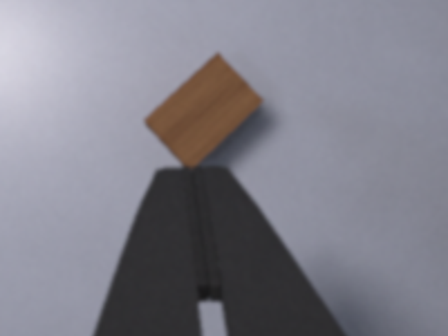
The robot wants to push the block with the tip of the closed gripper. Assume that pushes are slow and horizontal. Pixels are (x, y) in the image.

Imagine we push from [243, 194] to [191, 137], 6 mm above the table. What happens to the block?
It slides, and turns clockwise by about 25° (seen from above).
